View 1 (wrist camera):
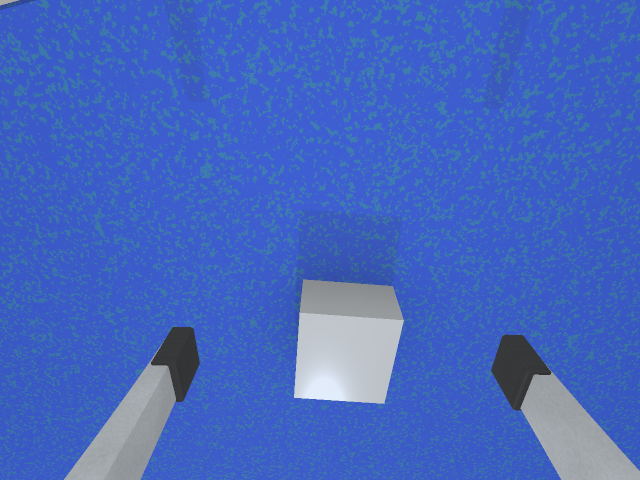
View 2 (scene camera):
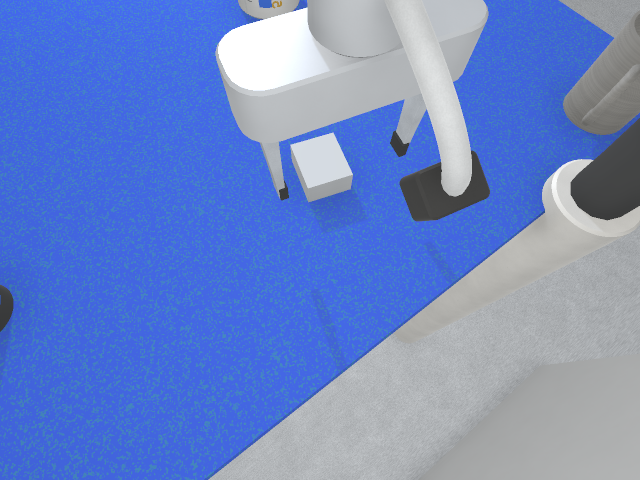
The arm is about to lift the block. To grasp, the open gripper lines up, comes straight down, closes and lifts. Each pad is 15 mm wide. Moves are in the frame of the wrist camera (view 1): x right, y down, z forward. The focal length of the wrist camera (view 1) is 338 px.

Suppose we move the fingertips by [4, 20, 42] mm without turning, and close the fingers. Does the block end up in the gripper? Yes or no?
No

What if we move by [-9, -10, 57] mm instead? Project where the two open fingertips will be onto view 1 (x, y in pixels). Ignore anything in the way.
[218, 292] and [421, 297]

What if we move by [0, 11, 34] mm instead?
[224, 346] and [457, 352]

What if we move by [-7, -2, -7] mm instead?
[170, 346] and [485, 353]

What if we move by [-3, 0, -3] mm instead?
[185, 348] and [492, 356]
